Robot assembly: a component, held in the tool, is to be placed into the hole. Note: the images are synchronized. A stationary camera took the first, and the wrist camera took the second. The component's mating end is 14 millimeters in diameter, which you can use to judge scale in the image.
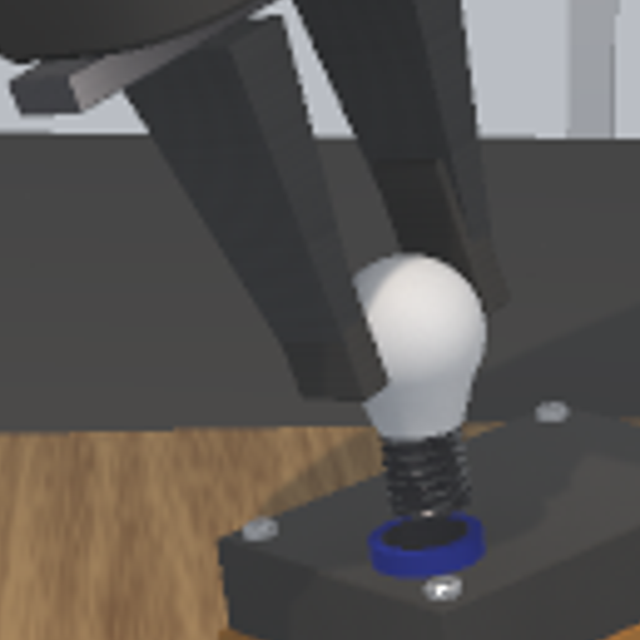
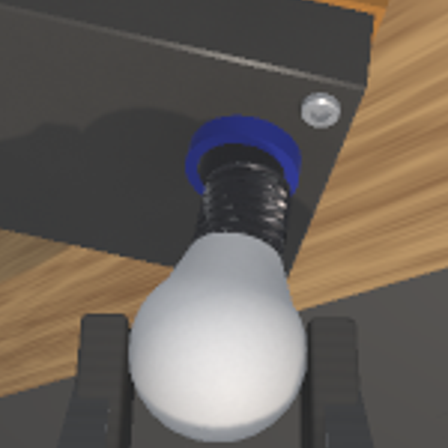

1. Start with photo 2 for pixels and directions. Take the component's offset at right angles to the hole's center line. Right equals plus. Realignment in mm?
-2 mm
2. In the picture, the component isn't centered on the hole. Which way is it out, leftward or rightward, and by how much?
Rightward, 2 mm
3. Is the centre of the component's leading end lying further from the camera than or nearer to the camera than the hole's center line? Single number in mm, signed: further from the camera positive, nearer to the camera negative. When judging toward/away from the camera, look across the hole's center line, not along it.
-4
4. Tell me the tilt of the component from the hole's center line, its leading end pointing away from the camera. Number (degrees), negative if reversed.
0
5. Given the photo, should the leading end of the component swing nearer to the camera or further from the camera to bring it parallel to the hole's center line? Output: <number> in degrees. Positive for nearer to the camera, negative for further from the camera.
0
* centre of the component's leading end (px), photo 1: (430, 505)
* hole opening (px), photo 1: (425, 533)
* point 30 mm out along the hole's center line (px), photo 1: (402, 359)
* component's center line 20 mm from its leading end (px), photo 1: (415, 388)
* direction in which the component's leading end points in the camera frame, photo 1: [0.11, 0.91, 0.39]
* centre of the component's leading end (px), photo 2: (249, 189)
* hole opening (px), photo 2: (241, 174)
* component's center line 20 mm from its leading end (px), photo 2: (228, 295)
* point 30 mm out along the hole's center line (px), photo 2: (209, 329)
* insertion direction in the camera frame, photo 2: [0.19, -0.83, 0.53]
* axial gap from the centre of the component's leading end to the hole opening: 6 mm
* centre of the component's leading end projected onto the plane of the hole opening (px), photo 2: (255, 159)
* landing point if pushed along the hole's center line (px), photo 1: (435, 541)
